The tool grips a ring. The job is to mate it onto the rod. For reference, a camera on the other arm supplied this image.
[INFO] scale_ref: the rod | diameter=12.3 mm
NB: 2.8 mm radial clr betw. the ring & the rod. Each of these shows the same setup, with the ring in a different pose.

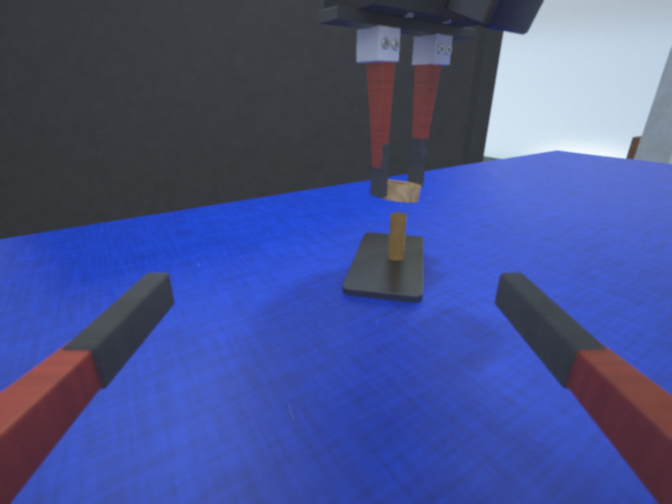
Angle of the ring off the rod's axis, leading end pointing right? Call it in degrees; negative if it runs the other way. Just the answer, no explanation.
-5.6
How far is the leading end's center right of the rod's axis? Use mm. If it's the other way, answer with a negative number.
-2.3
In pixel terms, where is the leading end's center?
(396, 198)

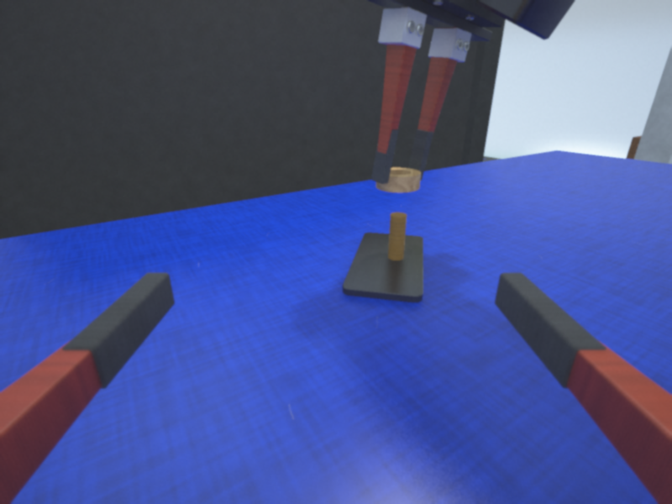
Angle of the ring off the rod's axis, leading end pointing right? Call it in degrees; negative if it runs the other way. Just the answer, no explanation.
0.1
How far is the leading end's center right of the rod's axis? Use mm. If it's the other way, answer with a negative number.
-2.1
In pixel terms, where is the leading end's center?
(397, 187)

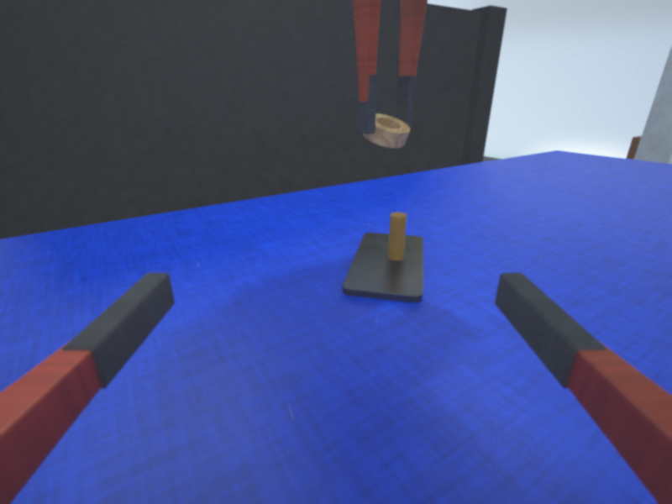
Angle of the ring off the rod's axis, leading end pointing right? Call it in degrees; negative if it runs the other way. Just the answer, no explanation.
-15.5
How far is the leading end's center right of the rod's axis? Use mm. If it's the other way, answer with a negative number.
-14.0
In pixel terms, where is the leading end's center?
(383, 138)

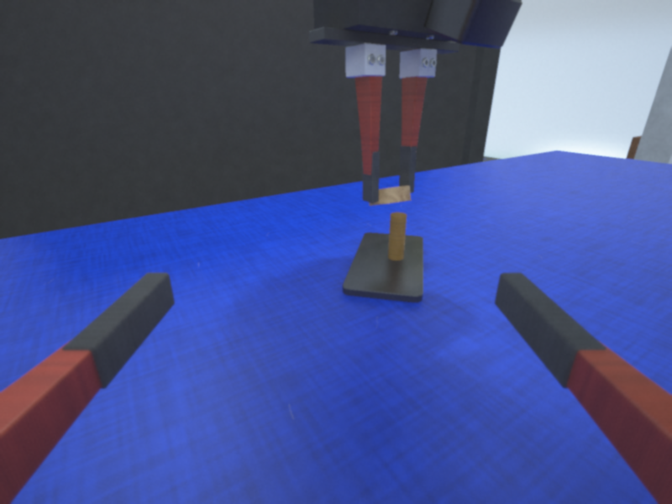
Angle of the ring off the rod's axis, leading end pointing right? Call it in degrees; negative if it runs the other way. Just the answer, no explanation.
9.7
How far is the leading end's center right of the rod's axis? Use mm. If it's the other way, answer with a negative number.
-6.9
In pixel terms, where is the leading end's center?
(390, 203)

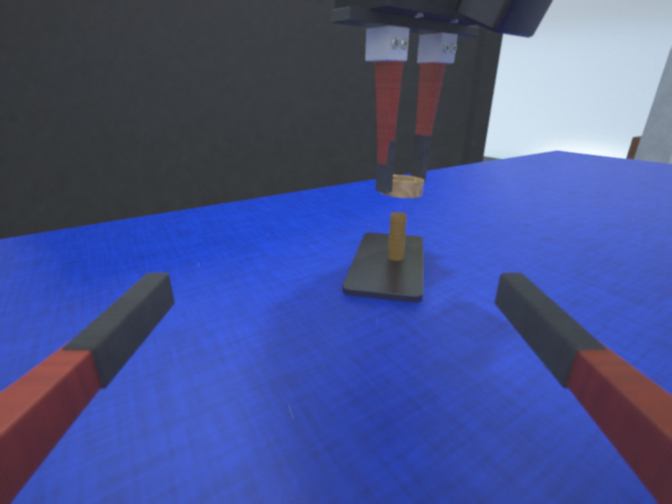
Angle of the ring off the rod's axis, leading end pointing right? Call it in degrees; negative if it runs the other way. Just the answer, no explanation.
-2.7
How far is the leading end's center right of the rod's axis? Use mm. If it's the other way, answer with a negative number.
0.4
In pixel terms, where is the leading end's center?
(400, 193)
